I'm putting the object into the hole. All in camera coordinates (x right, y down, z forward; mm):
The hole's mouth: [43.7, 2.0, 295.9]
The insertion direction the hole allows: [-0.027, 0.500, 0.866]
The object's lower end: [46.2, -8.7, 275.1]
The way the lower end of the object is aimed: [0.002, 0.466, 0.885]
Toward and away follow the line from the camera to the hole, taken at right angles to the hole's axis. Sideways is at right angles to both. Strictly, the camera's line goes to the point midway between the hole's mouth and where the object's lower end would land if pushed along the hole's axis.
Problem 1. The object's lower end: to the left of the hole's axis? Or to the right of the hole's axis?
Right
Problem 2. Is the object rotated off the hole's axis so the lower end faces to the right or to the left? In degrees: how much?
1° right
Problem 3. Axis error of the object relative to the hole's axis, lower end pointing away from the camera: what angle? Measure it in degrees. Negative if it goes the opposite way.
3
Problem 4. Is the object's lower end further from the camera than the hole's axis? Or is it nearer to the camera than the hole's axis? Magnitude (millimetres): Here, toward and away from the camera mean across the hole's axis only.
0.5 mm nearer
